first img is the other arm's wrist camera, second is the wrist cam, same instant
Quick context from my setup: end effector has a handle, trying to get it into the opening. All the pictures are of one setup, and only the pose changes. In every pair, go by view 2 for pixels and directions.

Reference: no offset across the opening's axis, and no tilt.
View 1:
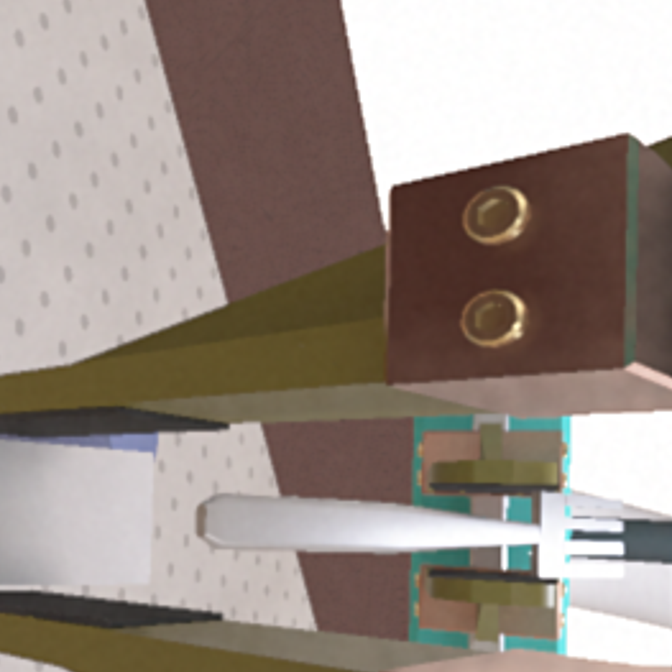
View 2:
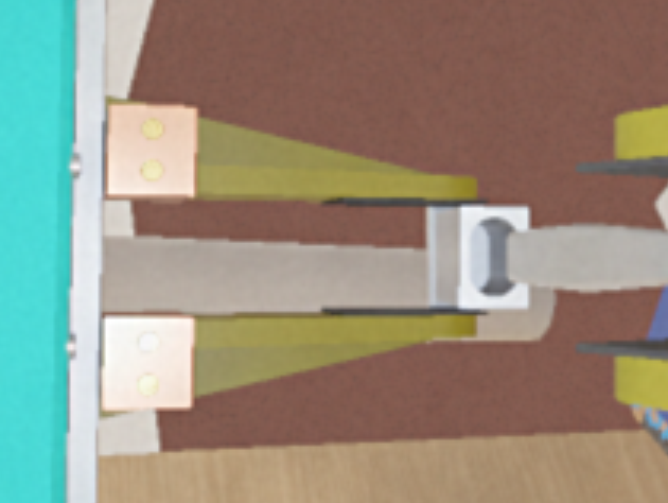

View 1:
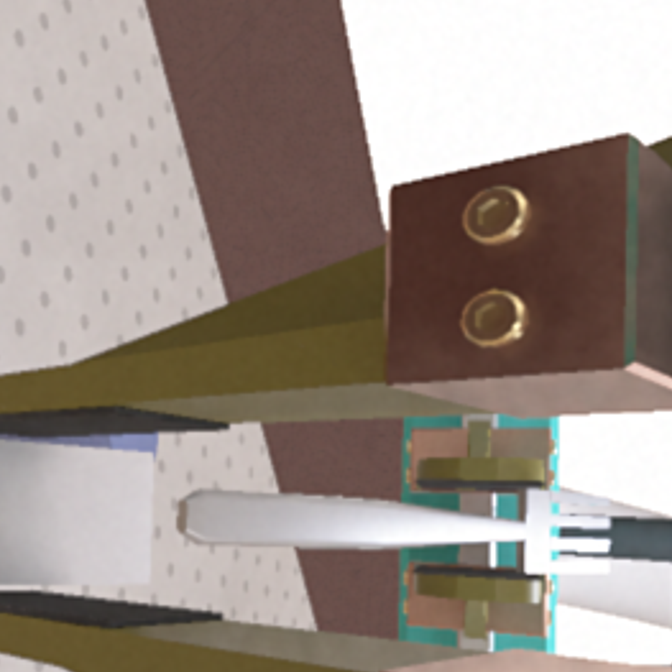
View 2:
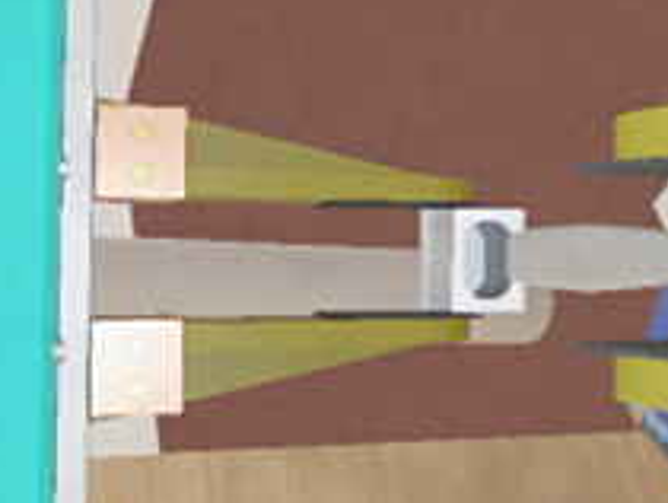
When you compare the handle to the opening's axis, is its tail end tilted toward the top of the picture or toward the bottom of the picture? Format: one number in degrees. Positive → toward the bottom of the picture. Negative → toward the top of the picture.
0

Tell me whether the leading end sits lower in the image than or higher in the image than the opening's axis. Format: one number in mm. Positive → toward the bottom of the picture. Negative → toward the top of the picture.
-0.6

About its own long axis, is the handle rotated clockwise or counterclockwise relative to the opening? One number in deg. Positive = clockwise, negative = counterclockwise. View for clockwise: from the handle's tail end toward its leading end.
0

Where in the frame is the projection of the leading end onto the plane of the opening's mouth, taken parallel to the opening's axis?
(497, 257)

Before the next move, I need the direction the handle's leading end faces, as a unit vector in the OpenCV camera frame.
[-0.18, 0.05, 0.98]

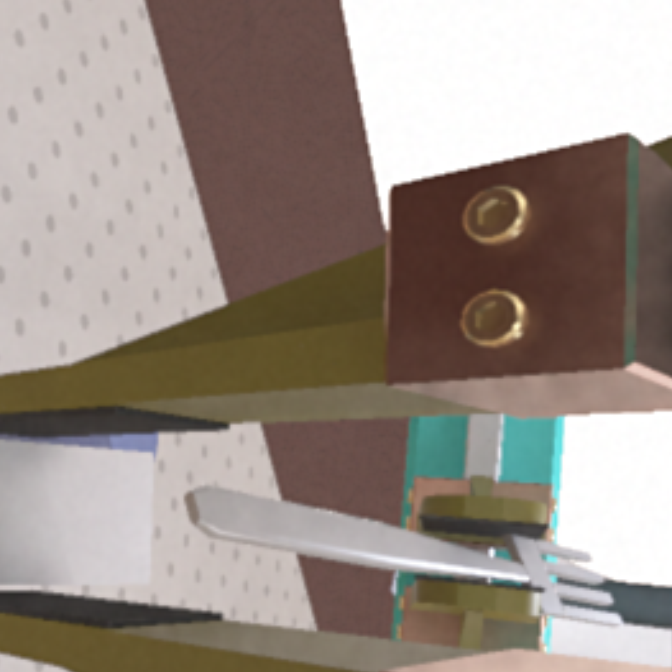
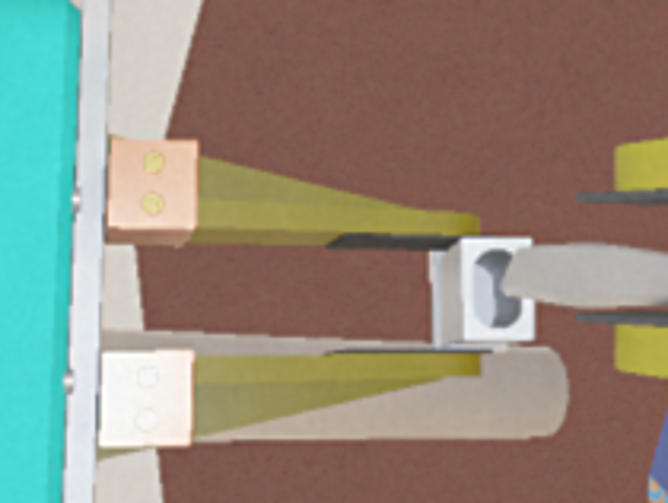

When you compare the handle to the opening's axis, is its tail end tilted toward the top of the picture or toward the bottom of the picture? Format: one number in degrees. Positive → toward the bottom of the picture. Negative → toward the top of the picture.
+6

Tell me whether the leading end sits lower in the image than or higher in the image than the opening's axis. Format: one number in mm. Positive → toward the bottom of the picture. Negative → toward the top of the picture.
-2.1

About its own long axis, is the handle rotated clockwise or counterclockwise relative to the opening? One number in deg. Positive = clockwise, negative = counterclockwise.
+25

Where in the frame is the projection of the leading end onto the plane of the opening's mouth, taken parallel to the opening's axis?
(497, 278)

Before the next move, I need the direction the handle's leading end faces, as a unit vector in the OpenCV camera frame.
[-0.18, 0.05, 0.98]
